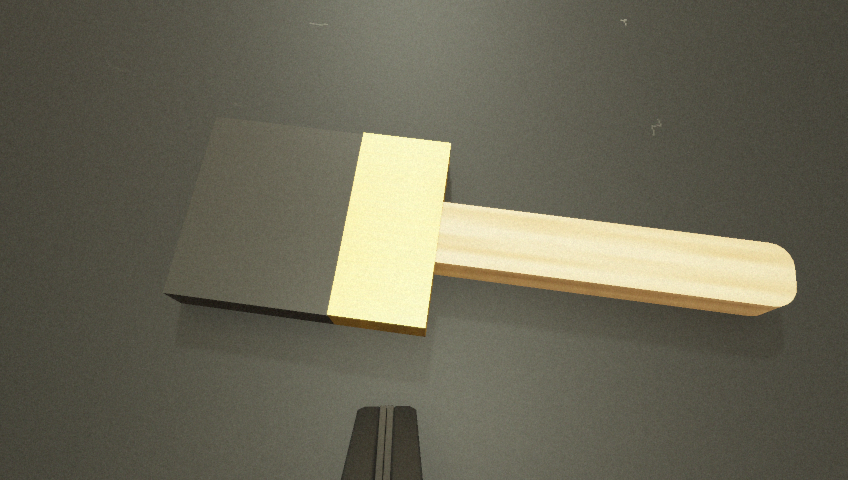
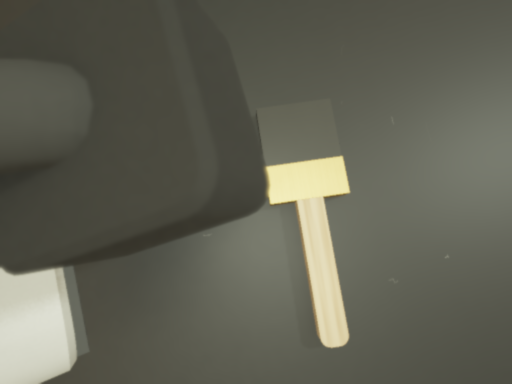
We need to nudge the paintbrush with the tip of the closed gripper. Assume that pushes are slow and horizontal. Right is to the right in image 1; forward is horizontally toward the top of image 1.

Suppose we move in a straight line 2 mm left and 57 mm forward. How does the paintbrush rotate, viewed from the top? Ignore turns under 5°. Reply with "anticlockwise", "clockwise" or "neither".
clockwise

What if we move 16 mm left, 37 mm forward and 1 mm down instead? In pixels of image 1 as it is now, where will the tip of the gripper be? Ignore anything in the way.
(332, 276)
